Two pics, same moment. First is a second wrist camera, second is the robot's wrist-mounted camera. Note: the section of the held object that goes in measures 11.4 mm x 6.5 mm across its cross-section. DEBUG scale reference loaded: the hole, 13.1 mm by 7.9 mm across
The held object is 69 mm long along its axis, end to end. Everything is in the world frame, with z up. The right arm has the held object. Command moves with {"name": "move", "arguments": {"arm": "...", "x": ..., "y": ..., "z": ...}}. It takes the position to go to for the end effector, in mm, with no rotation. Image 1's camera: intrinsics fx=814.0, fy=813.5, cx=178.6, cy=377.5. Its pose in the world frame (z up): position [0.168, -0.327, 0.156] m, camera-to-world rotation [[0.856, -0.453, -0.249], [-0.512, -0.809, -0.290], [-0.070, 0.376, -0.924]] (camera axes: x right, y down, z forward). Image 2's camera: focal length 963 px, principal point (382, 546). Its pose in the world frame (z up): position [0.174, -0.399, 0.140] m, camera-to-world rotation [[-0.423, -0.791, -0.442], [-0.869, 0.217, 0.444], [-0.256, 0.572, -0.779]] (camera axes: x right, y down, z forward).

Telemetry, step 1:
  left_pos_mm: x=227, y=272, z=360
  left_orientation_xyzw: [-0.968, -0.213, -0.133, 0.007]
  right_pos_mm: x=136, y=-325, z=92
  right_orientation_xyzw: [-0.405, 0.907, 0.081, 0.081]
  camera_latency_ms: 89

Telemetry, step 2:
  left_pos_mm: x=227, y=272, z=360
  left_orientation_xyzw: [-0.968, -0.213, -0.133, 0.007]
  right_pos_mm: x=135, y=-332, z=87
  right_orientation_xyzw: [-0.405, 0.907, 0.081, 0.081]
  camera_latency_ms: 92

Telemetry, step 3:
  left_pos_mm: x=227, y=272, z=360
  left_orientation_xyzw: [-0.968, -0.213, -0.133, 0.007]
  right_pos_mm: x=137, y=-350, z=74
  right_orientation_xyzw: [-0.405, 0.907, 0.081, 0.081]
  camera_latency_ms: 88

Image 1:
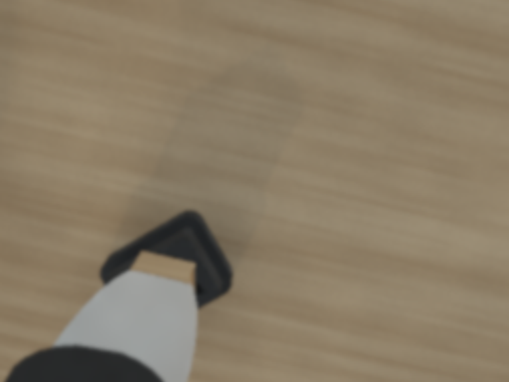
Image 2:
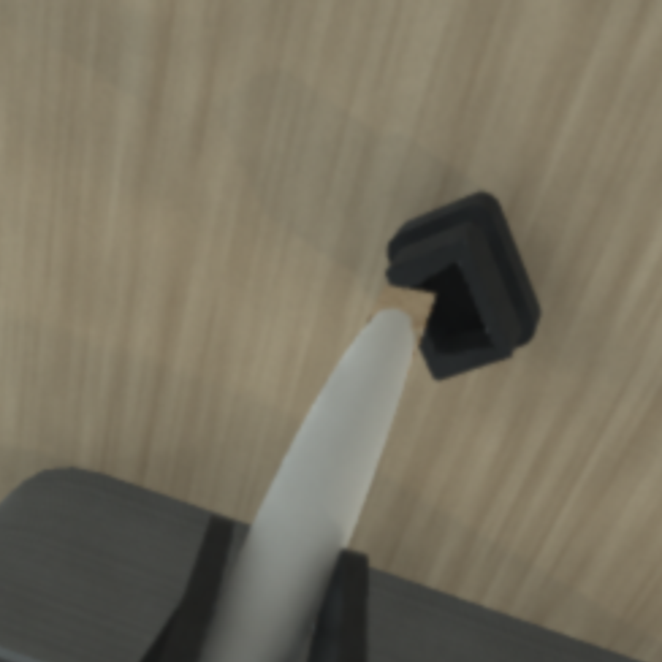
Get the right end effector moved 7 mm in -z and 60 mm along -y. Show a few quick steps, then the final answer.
Now at x=137, y=-350, z=74
Move by x=0, y=-60, z=-7
x: 137 + 0 = 137
y: -350 - 60 = -410
z: 74 - 7 = 67
Answer: {"name": "move", "arguments": {"arm": "right", "x": 137, "y": -410, "z": 67}}
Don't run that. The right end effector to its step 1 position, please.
{"name": "move", "arguments": {"arm": "right", "x": 136, "y": -325, "z": 92}}
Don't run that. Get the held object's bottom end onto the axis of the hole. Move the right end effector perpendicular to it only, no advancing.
{"name": "move", "arguments": {"arm": "right", "x": 133, "y": -354, "z": 74}}
